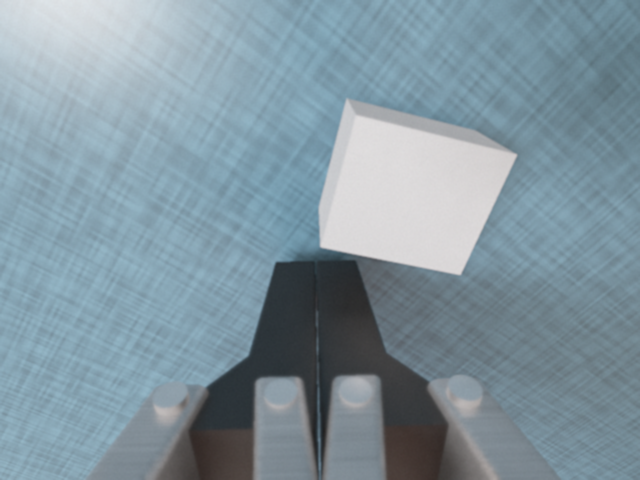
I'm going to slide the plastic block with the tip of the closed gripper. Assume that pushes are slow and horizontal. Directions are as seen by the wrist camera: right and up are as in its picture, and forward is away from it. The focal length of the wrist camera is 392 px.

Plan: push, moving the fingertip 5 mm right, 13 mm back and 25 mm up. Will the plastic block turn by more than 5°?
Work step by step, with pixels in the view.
The push goes from (316, 297) to (339, 186).
In the view, it goes mostly up.
The center of mass is at (402, 185). Projected to the push's height, it's at (399, 180).
The push's line passes left of the center of mass.
Pushing up, left of the center of mass, turns it clockwise.
Answer: Yes

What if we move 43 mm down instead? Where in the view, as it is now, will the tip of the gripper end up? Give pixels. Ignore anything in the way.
(316, 473)

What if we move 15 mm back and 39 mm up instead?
(316, 120)

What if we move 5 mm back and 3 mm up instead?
(317, 285)

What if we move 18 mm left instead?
(243, 297)
